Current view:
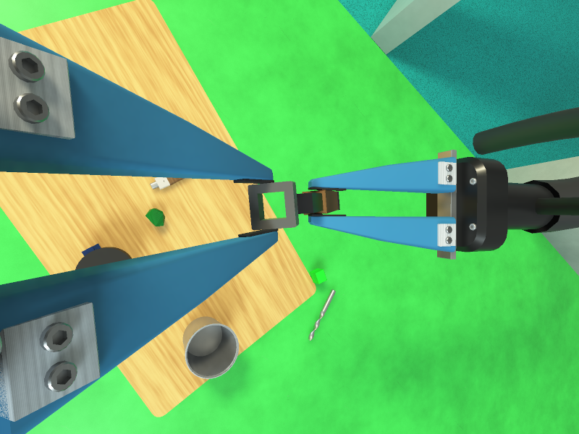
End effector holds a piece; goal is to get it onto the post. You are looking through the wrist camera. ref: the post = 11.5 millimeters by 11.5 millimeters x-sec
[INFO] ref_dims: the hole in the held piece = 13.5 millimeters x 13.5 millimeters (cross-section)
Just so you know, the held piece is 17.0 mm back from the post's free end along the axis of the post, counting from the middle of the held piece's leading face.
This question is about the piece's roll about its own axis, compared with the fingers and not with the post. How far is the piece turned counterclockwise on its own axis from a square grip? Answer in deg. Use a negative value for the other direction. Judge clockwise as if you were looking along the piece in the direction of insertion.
0
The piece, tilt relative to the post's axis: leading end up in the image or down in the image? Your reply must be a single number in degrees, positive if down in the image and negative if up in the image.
-1
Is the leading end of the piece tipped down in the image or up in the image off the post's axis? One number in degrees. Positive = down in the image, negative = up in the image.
-1
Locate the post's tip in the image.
x=302, y=203
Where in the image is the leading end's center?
x=276, y=205
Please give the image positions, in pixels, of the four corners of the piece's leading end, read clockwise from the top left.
x=253, y=185, x=295, y=181, x=299, y=225, x=257, y=228
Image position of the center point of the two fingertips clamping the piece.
x=271, y=205
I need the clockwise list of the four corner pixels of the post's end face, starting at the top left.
x=292, y=194, x=311, y=192, x=313, y=212, x=293, y=214
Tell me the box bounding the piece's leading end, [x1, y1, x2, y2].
[253, 181, 299, 228]
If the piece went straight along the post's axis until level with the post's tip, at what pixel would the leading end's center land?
x=284, y=204
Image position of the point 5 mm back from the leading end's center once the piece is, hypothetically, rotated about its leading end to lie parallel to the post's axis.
x=273, y=205
